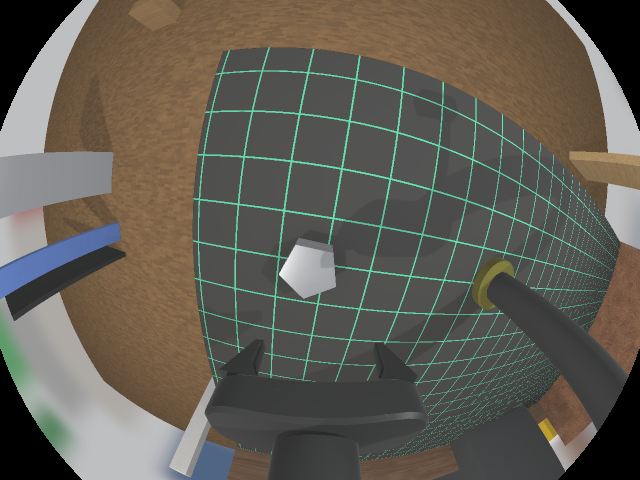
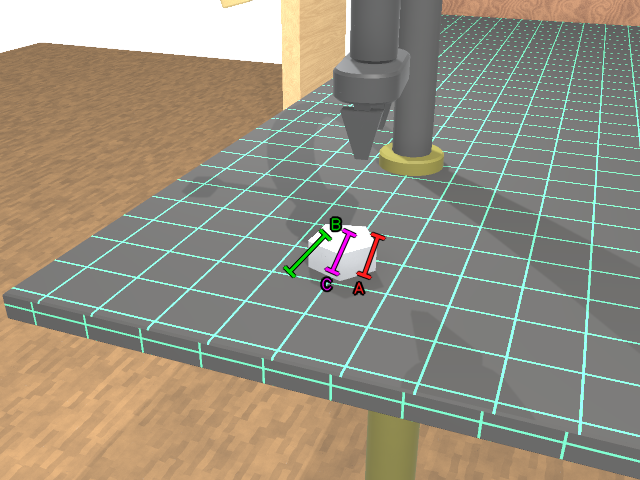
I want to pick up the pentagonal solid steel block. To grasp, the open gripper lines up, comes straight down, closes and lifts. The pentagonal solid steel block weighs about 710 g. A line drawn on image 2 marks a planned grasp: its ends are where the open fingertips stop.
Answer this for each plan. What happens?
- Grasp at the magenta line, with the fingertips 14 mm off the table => It's held firmly, and lifts cleanly.
